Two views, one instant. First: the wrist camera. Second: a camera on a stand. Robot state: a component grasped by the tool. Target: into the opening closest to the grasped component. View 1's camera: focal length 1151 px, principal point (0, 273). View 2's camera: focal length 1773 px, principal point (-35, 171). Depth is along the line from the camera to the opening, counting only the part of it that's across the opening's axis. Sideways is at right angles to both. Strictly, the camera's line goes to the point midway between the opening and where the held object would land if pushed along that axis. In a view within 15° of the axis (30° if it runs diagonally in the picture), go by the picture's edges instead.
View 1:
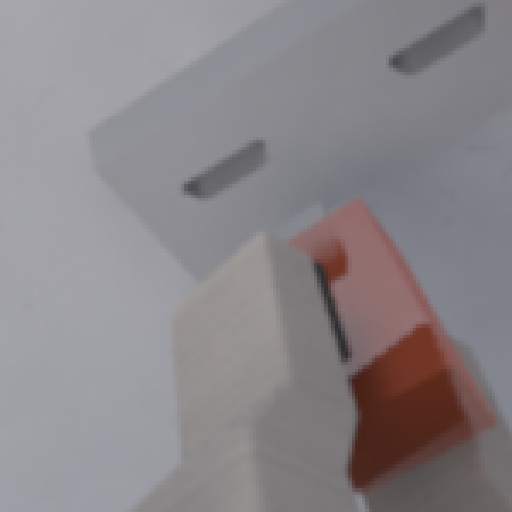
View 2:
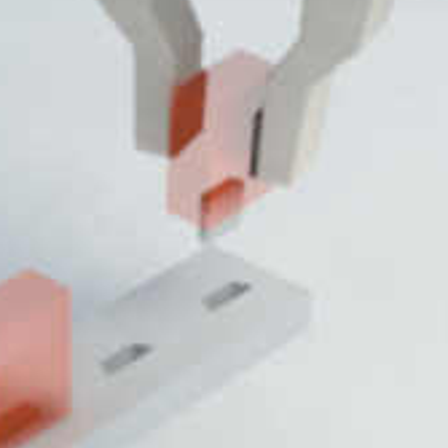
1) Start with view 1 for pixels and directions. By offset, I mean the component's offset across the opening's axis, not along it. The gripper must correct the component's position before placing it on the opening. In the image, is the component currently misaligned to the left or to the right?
To the right
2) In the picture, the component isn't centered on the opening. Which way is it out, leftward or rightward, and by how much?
Rightward, 4.8 mm
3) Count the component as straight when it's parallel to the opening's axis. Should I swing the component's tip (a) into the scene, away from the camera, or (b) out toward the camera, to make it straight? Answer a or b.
b
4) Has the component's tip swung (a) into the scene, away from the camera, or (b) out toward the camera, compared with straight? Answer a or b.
a
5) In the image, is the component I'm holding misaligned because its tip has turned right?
No
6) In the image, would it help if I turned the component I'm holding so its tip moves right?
Yes
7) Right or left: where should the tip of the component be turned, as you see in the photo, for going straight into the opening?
right
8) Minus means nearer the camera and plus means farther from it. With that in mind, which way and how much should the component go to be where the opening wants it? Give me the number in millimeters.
+2.3 mm
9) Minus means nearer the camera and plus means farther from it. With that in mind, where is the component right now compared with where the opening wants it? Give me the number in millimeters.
-2.3 mm
